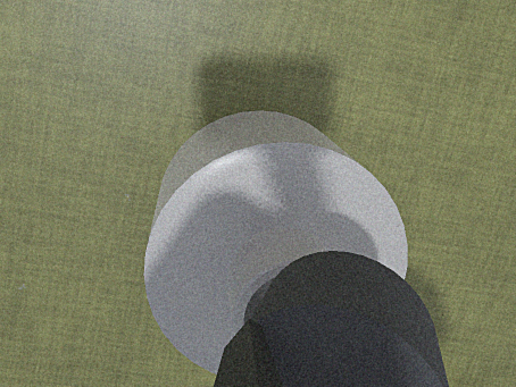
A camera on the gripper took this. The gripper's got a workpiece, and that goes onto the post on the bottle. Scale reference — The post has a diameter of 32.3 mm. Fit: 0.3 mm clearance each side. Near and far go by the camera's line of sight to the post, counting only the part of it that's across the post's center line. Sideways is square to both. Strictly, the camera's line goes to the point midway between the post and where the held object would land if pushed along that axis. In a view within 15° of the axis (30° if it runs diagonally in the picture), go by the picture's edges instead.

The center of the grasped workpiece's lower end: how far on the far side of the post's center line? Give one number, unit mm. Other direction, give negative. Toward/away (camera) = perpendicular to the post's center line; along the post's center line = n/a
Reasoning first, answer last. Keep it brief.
Leading end at (343, 334), post at (295, 318)
Gap along the axis ≈ 17.6 mm
Pushed straight on, it lands at (319, 284)
Its miss has a component of 22.2 px nearer to the camera
Scale that way ≈ 3.45 px/mm
Offset = 22.2 / 3.45 = 6.4 mm
Answer: -6.4
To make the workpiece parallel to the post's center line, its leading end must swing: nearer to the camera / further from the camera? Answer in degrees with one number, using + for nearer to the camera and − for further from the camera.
18
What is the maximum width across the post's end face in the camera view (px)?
121
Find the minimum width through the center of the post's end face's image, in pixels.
104
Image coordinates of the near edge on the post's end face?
(274, 268)
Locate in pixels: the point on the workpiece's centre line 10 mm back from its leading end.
(339, 363)
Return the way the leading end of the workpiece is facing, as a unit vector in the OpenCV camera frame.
[0.34, -0.04, 0.94]
